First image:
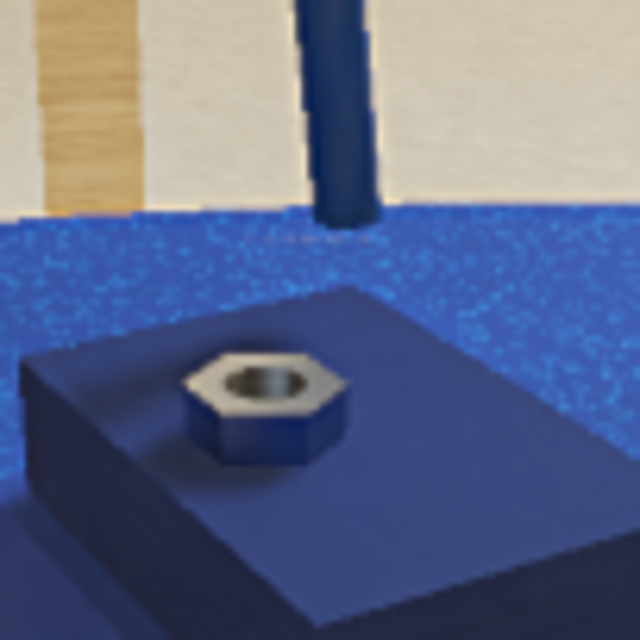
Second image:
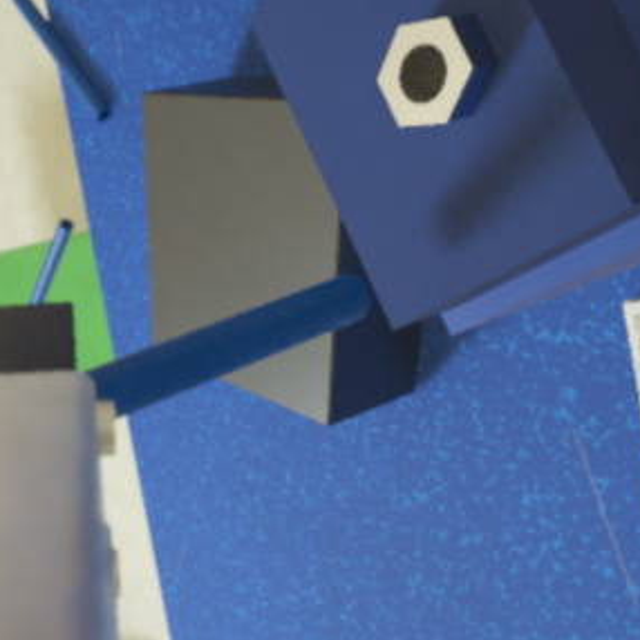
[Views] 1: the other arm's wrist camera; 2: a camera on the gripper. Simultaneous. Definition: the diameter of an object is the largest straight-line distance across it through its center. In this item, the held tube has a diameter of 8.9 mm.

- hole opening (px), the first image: (265, 383)
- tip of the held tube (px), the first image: (347, 218)
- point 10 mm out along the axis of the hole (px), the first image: (265, 299)
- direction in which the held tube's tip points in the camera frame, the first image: [0.12, 0.82, 0.56]
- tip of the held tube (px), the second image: (349, 297)
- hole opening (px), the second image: (422, 74)
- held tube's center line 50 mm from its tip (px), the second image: (142, 379)
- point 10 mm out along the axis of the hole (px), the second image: (378, 83)
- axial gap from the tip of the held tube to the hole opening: 6.6 mm
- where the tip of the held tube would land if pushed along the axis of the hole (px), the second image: (375, 289)
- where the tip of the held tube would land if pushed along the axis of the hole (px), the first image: (346, 266)
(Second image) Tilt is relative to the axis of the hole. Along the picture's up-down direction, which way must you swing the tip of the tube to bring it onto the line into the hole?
Downward
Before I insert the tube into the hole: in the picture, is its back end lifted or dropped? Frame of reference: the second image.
Dropped
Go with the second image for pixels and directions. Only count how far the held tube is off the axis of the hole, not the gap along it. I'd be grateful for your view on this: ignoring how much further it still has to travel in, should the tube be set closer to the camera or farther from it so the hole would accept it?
closer
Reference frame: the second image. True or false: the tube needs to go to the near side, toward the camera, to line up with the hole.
True
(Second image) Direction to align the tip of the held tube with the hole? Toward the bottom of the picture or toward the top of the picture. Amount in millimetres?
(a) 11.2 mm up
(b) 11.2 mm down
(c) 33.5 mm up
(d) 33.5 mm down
c
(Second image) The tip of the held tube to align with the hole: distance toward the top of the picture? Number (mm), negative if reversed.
33.5
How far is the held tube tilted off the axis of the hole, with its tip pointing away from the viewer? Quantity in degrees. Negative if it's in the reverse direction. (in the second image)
5
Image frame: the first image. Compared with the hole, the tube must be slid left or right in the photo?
Left
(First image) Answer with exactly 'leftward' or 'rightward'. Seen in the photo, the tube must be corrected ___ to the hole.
leftward
